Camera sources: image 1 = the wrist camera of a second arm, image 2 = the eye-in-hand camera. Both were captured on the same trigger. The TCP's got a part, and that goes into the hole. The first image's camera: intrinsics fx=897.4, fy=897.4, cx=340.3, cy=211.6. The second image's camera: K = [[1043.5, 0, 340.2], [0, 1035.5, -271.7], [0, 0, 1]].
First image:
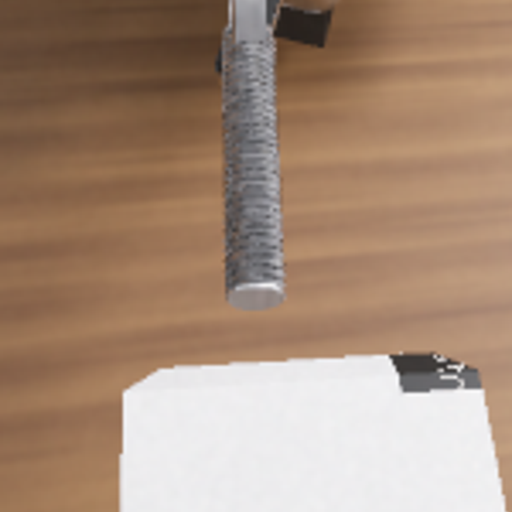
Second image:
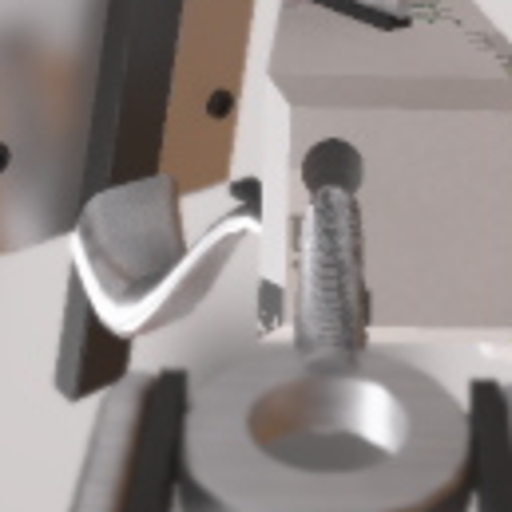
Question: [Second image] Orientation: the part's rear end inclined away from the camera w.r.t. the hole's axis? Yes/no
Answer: Yes
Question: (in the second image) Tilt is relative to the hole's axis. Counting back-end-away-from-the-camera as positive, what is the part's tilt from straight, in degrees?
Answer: 2 degrees
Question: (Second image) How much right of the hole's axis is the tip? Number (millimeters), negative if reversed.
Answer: -0.2
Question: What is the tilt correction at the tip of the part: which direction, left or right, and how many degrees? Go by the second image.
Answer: Left, 2°
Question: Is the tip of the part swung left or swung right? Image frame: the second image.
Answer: It's swung right.
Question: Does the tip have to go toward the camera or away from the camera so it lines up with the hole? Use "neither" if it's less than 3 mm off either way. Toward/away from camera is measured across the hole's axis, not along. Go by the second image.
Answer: neither
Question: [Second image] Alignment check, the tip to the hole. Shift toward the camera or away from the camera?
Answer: Toward
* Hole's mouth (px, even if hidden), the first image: [241, 383]
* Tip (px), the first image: [255, 299]
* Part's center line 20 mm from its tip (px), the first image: [249, 95]
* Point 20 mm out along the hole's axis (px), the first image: [229, 162]
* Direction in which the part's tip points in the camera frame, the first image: [0.07, 0.88, -0.48]
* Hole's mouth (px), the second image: [332, 170]
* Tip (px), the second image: [333, 214]
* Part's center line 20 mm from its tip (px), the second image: [329, 334]
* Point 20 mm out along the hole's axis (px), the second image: [337, 259]
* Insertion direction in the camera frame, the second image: [-0.02, 0.09, 1.00]
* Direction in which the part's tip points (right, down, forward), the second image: [0.00, 0.06, 1.00]
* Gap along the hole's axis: 6.9 mm
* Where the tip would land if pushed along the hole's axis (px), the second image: [331, 186]
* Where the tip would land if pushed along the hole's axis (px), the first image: [261, 382]
